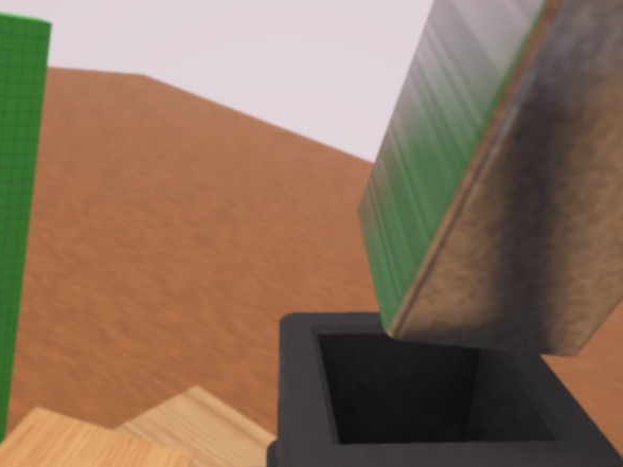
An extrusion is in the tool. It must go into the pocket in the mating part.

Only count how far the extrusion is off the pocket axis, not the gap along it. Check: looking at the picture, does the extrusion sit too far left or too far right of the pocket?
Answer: Too far right
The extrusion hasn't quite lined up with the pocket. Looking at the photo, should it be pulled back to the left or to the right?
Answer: It should be pulled back to the left.
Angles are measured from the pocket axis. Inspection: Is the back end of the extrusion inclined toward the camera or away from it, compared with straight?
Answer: The back end is inclined 16° toward the camera.
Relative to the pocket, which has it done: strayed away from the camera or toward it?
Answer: away
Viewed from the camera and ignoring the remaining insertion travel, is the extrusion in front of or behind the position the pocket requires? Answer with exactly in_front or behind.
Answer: behind
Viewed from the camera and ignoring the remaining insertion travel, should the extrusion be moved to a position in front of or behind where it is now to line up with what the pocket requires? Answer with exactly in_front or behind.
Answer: in_front
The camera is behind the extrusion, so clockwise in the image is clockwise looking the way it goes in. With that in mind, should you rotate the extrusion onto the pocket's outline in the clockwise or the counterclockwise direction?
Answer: Rotate it in the clockwise direction.
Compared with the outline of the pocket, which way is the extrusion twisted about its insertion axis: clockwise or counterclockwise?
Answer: It's twisted counterclockwise.
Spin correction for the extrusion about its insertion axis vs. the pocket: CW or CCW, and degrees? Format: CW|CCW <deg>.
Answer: CW 2
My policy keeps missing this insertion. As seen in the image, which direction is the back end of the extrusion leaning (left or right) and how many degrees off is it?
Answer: Right, 16 degrees
